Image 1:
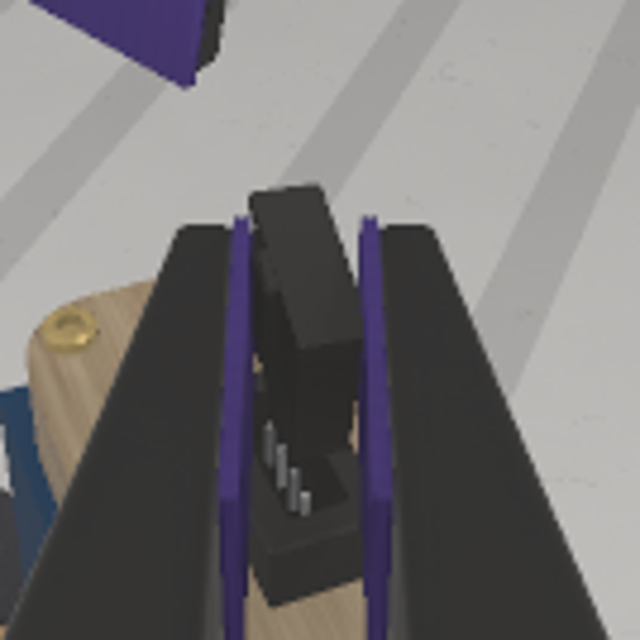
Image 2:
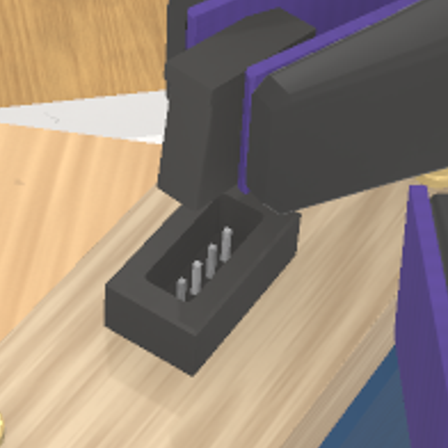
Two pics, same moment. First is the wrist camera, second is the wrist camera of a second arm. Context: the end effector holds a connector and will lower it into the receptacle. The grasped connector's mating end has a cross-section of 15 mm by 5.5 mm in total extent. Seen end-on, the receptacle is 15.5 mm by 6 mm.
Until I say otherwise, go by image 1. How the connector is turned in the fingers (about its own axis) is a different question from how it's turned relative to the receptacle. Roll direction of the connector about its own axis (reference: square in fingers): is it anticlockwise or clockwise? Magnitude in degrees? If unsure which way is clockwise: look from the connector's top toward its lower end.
anticlockwise, 14.5 deg
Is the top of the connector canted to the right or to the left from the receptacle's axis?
right
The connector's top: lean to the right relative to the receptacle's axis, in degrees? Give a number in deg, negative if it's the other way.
+3.3
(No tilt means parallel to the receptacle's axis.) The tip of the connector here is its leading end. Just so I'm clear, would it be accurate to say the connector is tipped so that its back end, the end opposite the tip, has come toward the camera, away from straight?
Yes
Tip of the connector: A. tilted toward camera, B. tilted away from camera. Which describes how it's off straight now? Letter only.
B
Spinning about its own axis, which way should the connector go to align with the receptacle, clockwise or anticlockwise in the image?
It should go anticlockwise.
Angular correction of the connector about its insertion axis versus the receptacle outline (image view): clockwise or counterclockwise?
counterclockwise
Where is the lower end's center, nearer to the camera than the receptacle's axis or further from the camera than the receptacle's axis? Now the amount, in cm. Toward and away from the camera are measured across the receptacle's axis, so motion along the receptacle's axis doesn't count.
nearer, 0.20 cm
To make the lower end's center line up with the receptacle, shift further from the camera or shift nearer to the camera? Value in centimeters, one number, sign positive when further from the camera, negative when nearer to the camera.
+0.20
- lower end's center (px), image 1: [297, 385]
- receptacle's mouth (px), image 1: [287, 448]
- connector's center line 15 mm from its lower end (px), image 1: [309, 271]
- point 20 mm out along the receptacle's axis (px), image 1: [287, 282]
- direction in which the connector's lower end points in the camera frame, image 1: [-0.07, 0.70, 0.71]
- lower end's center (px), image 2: [220, 171]
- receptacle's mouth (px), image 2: [205, 246]
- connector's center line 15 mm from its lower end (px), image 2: [241, 54]
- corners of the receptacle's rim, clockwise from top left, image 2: [221, 192], [266, 215], [188, 303], [142, 278]
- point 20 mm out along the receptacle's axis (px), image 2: [214, 114]
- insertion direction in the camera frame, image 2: [-0.04, 0.71, 0.70]
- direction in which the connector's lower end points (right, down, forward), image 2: [-0.12, 0.79, 0.60]
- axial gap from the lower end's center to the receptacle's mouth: 1.00 cm
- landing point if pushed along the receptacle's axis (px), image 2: [216, 233]
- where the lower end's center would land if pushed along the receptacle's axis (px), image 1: [296, 465]
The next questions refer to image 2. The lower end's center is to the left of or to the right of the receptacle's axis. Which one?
right
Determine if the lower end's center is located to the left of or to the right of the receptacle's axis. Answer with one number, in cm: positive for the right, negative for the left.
+0.10
